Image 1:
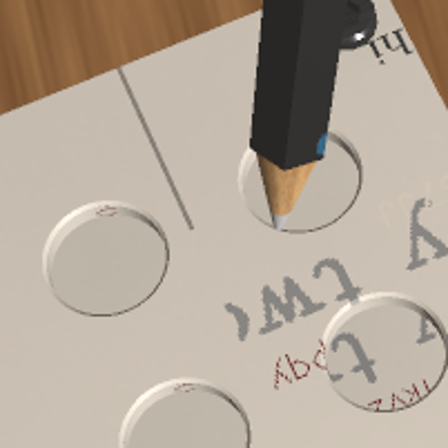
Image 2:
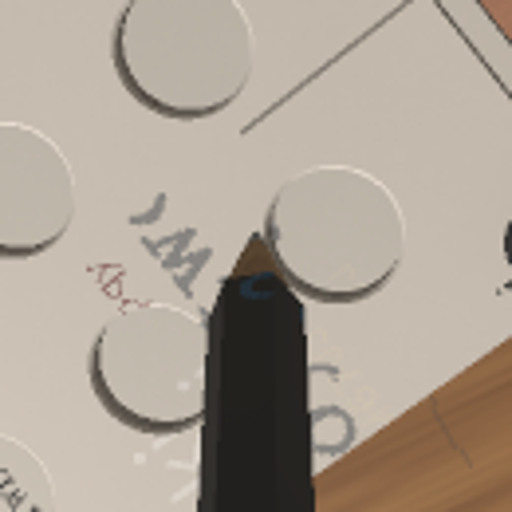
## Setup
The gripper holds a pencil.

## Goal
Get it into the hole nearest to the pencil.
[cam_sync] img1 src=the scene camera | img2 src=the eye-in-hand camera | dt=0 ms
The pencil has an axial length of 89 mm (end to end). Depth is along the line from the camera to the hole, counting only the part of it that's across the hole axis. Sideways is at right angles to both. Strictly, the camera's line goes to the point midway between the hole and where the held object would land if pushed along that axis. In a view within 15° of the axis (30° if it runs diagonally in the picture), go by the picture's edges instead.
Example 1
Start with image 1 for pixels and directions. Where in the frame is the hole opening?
(300, 176)

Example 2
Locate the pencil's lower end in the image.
(278, 227)

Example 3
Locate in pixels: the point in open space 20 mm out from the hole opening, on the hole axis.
(278, 84)

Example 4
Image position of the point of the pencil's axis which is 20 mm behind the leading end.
(291, 115)

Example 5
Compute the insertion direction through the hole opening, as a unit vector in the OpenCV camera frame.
[0.00, 0.37, 0.93]

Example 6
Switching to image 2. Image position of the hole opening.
(334, 235)

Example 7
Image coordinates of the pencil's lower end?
(256, 235)

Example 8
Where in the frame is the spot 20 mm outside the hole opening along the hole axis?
(302, 298)

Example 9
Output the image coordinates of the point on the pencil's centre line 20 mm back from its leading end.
(256, 330)

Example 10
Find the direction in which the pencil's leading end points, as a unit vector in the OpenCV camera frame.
[-0.01, -0.41, 0.91]

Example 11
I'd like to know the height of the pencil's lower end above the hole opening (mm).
1.8

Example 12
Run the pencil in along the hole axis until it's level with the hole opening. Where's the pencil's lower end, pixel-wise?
(259, 230)

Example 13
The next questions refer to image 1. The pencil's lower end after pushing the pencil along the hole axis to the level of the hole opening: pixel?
(279, 234)

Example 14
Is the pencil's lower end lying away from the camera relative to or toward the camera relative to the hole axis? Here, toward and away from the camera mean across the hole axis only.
Toward

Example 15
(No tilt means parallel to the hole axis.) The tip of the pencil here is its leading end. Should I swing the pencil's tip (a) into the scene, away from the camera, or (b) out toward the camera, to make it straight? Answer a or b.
a

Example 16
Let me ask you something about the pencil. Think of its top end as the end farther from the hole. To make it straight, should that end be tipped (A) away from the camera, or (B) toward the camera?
B

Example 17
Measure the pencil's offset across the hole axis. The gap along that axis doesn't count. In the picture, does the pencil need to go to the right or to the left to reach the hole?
It needs to go to the right.

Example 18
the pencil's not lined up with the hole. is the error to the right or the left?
to the left

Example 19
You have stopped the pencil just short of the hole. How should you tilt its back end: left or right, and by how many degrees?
Left, 11°

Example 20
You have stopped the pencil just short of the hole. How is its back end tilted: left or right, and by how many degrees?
Right, 11°
